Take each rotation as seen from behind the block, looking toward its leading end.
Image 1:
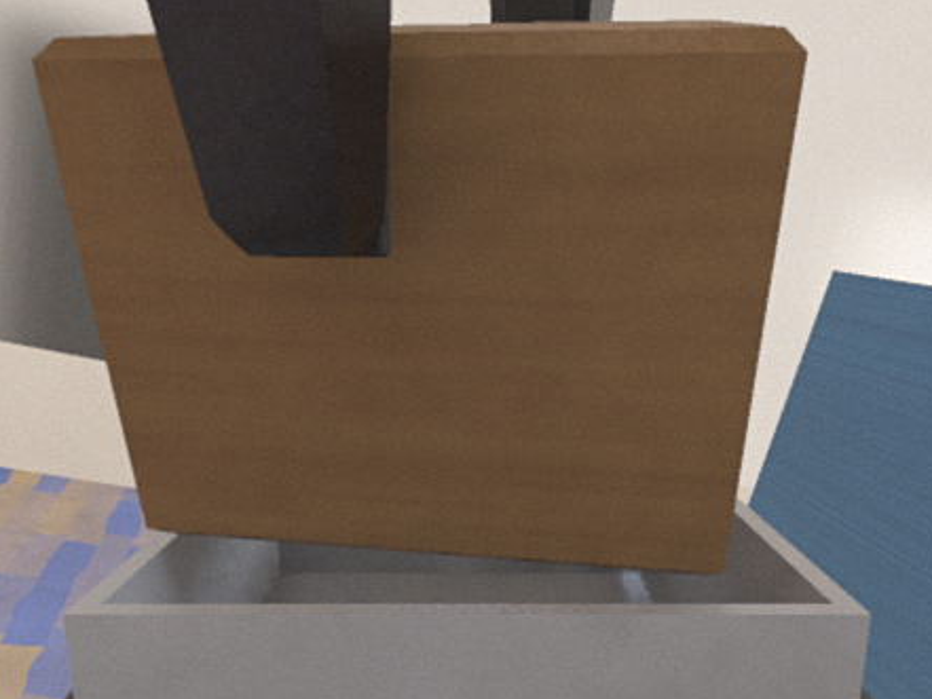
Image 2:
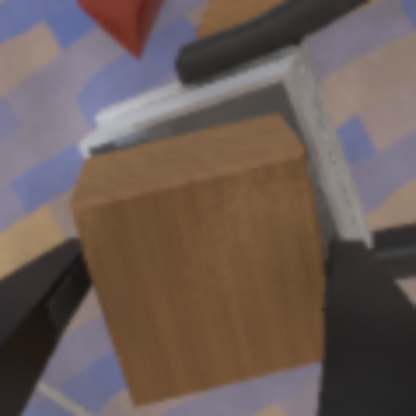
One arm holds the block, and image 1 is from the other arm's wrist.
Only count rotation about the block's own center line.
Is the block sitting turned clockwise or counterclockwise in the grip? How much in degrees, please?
Counterclockwise, 9°
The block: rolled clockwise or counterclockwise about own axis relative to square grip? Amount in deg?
Counterclockwise, 9°
